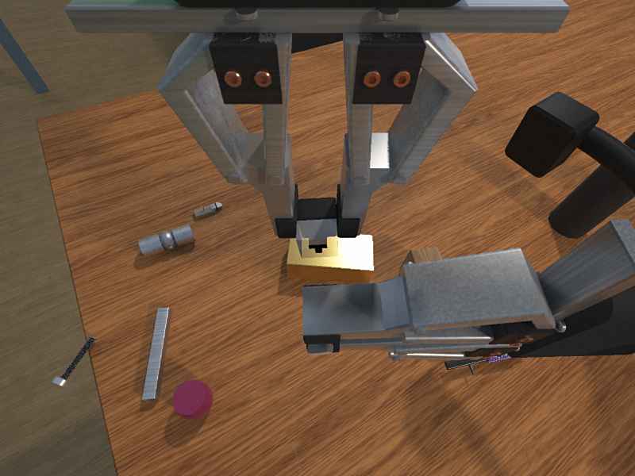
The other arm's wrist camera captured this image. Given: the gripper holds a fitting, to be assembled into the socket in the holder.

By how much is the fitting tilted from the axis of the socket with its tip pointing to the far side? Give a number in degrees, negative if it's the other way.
1
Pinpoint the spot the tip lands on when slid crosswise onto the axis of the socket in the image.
(318, 279)
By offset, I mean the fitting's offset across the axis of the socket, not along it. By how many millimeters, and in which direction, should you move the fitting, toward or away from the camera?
6.6 mm toward the camera
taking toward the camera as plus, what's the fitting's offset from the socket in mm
-6.6 mm
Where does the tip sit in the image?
(318, 284)
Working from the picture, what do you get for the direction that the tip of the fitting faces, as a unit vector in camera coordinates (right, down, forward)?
[-0.02, -0.86, 0.51]
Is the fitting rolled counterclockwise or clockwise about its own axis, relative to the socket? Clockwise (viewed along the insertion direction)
counterclockwise
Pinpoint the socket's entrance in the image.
(318, 248)
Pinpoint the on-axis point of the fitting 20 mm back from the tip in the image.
(319, 327)
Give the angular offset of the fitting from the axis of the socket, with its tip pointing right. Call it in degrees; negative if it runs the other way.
-1
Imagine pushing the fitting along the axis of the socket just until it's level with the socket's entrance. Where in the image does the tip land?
(318, 255)
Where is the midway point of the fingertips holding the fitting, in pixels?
(305, 320)
